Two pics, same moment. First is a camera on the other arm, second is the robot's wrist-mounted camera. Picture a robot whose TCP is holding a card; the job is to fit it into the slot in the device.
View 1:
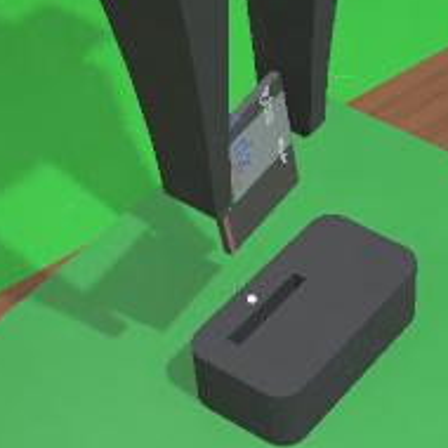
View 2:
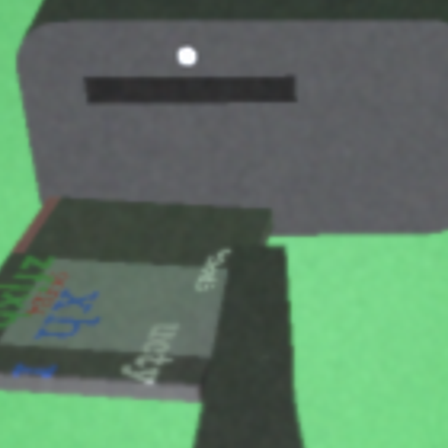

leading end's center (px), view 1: [262, 216]
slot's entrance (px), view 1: [267, 308]
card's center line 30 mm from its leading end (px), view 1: [240, 116]
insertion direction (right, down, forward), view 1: [-0.03, 0.64, 0.77]
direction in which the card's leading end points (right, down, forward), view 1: [0.05, 0.55, 0.83]
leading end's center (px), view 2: [162, 210]
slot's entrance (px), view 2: [191, 90]
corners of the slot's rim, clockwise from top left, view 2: [83, 77], [295, 75], [297, 102], [87, 104]
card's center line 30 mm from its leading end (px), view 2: [72, 373]
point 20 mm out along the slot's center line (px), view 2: [171, 166]
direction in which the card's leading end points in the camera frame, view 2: [0.07, -0.55, 0.83]
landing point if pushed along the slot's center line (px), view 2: [191, 94]
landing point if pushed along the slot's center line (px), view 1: [269, 309]

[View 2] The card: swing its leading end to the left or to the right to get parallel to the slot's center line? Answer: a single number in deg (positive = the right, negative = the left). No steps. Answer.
-8

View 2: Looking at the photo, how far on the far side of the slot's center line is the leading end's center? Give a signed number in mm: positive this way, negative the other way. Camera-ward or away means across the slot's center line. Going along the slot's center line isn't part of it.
1

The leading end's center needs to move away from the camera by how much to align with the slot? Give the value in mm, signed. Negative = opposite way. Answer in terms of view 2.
-1
